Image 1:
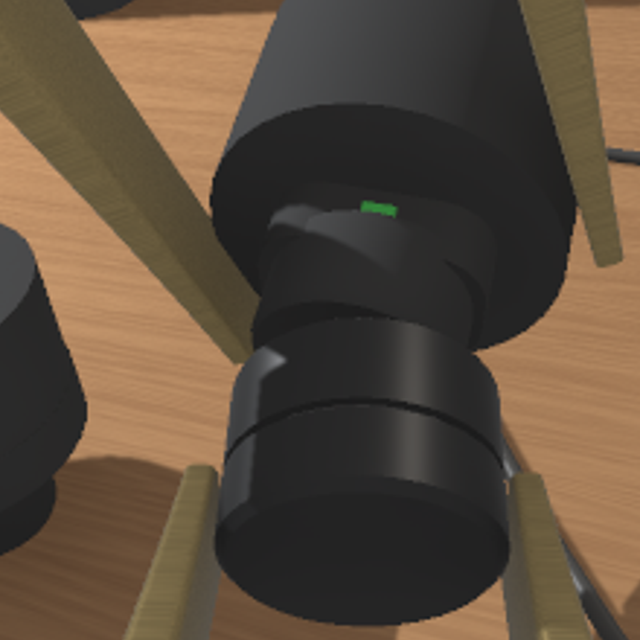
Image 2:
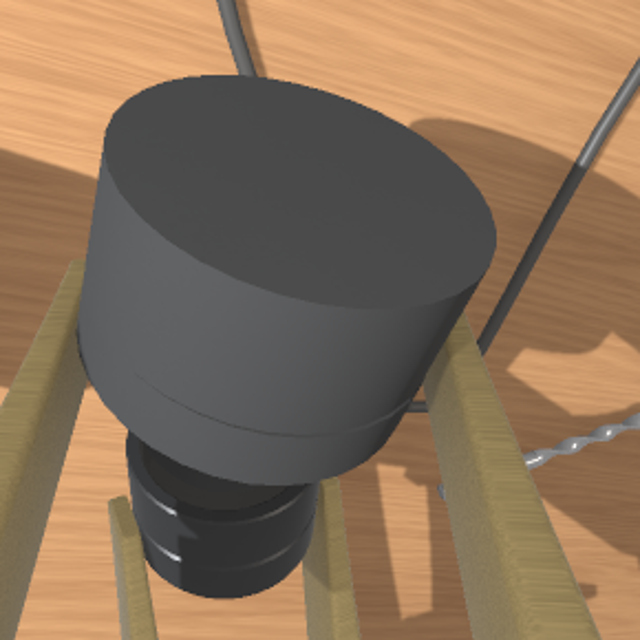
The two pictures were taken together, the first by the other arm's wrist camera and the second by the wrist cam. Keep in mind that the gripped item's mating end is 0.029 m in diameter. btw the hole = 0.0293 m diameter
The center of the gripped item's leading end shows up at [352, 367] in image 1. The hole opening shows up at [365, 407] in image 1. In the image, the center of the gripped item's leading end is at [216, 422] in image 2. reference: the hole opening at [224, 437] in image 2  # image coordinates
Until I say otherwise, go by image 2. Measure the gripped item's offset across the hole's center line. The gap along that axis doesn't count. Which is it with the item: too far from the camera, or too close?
Too close to the camera, 1.7 mm.

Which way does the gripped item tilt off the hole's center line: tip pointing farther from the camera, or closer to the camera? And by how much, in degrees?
2 deg farther

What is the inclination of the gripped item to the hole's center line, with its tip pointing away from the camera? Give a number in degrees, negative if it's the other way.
2
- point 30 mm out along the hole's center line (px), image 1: [369, 248]
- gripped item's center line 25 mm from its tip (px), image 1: [390, 226]
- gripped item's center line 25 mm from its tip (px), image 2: [253, 320]
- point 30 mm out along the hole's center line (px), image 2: [225, 309]
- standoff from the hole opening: 5.9 mm
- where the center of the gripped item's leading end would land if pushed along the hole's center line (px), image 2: [216, 445]
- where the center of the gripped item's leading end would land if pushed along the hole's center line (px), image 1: [350, 402]
